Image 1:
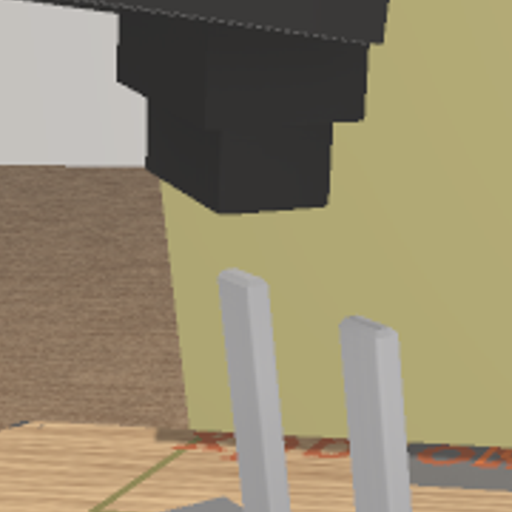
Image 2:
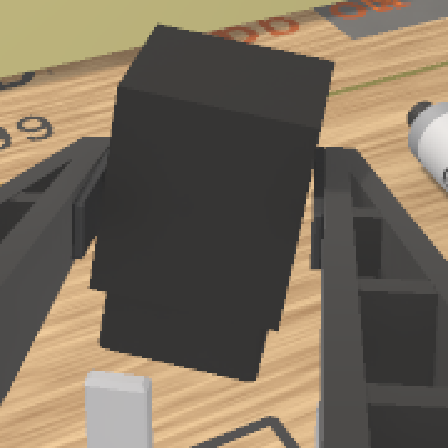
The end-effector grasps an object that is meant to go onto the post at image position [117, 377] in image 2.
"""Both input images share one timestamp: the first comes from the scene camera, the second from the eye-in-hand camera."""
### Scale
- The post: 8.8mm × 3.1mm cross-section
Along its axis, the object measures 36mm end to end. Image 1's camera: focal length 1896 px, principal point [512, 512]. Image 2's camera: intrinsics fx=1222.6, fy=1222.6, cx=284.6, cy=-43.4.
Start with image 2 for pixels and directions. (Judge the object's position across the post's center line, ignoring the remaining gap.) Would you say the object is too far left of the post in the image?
No
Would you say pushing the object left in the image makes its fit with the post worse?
No
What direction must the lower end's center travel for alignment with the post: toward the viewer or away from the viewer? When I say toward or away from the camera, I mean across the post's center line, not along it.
Away
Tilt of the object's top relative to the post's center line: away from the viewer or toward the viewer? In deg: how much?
Away, 3°
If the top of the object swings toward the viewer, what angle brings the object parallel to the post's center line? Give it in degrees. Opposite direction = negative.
3
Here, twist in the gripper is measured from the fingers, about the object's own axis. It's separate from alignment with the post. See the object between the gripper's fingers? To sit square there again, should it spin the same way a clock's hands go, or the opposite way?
It should spin the opposite way to a clock's hands, by 5°.
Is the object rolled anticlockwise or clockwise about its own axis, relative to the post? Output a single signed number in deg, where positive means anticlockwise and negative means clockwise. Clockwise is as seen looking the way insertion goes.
1
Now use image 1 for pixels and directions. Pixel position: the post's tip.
[241, 273]
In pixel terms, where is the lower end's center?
[235, 188]
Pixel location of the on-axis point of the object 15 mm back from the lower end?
[240, 56]
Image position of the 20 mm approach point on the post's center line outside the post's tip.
[224, 108]
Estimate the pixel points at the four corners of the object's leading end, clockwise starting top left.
[142, 169], [251, 162], [332, 207], [218, 216]
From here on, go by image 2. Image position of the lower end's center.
[187, 332]
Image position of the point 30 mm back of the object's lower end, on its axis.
[224, 120]
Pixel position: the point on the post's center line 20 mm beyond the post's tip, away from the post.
[113, 253]
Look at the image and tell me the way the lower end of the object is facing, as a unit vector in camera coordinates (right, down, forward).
[-0.17, 0.93, 0.32]
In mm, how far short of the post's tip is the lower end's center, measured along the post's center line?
12.6 mm
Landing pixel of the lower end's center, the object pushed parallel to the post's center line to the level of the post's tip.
[187, 411]
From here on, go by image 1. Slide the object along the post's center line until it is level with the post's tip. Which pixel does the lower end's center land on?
[247, 295]
